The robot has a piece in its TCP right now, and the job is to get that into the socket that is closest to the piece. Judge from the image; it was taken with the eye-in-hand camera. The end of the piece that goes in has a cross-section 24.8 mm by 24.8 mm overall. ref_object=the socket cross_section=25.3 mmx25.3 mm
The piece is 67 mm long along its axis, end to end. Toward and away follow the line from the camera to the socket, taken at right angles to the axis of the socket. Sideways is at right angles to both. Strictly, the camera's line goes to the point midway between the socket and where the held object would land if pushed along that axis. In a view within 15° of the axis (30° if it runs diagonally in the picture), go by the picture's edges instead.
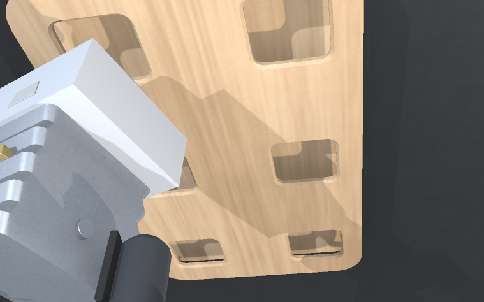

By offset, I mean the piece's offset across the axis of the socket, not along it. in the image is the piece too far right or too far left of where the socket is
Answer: too far right
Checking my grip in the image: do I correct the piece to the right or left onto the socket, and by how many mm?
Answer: Left, 3.6 mm
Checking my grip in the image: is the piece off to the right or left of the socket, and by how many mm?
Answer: Right, 3.6 mm
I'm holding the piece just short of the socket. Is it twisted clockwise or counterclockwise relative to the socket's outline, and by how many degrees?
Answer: Counterclockwise, 20.6 degrees.
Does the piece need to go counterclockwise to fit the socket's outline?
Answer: No
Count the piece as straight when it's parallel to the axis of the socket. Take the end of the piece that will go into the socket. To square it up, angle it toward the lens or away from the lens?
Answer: Toward the lens
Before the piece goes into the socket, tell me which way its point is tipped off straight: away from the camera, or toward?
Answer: Away
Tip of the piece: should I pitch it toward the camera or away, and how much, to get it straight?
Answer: Toward, 1.9°
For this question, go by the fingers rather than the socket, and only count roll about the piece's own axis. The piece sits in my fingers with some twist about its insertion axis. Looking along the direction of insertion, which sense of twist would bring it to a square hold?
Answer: Clockwise
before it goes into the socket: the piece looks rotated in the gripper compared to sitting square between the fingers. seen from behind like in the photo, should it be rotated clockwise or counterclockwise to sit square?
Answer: clockwise
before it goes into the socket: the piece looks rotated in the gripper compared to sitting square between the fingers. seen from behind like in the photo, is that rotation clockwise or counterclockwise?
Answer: counterclockwise
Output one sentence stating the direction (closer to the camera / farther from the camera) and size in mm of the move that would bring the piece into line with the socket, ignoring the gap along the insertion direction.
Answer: Move it 5.5 mm closer to the camera.
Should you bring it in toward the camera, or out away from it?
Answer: In toward the camera
